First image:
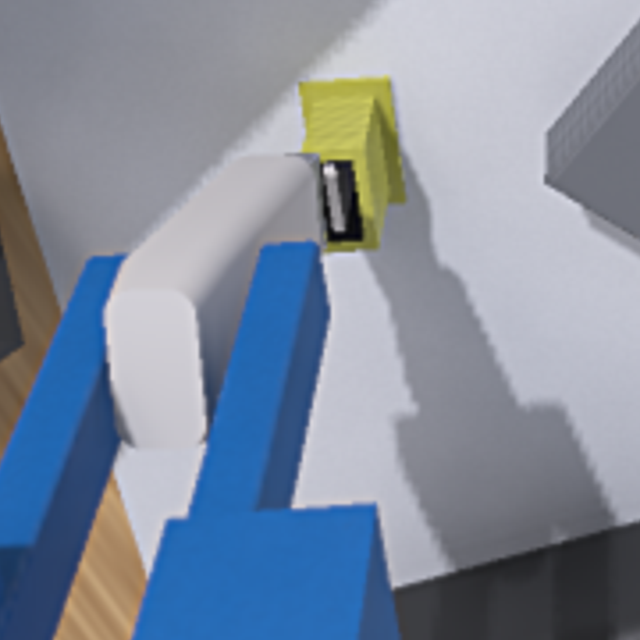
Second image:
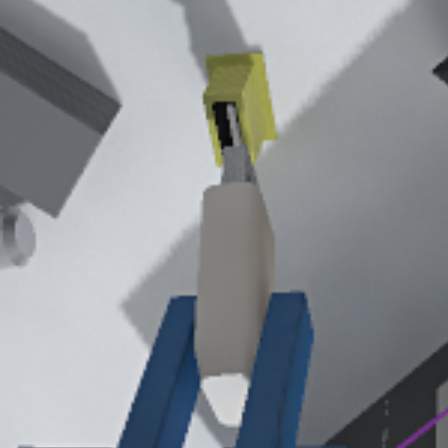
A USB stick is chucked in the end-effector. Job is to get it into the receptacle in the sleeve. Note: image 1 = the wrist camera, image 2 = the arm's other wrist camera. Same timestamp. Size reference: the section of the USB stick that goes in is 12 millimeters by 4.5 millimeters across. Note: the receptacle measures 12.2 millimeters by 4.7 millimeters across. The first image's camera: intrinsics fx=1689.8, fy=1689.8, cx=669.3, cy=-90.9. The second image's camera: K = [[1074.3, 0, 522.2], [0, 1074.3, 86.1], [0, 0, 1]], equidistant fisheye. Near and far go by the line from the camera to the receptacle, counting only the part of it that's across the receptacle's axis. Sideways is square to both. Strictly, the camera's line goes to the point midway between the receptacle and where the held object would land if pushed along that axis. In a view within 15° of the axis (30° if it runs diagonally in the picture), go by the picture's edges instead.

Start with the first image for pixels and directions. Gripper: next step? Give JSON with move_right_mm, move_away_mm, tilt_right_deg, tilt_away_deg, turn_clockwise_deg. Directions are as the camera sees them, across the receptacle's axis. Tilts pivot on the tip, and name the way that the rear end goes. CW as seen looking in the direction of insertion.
{"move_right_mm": 4.2, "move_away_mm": 3.4, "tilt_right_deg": 10, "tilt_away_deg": 14, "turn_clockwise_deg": 0}
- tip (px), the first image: (305, 200)
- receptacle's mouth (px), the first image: (340, 201)
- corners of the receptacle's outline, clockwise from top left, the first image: (314, 161), (352, 158), (365, 240), (328, 243)
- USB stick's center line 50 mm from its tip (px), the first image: (156, 369)
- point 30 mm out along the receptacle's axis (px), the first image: (305, 358)
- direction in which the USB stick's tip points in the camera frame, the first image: [0.06, -0.14, 0.99]
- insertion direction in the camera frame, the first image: [-0.05, -0.41, 0.91]
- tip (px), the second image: (241, 167)
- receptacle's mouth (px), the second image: (228, 130)
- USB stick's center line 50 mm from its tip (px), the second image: (236, 399)
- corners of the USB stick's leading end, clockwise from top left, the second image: (223, 146), (247, 143), (259, 187), (236, 190)
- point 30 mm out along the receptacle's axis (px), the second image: (195, 216)
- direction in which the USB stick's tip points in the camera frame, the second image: [-0.15, -0.67, 0.73]
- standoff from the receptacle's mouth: 6.2 mm
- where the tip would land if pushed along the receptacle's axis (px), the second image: (247, 151)
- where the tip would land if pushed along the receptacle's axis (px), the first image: (312, 172)
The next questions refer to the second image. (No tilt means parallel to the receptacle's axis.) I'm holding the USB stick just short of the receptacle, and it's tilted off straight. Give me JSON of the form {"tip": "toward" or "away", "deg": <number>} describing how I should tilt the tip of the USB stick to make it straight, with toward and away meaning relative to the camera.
{"tip": "away", "deg": 12.6}
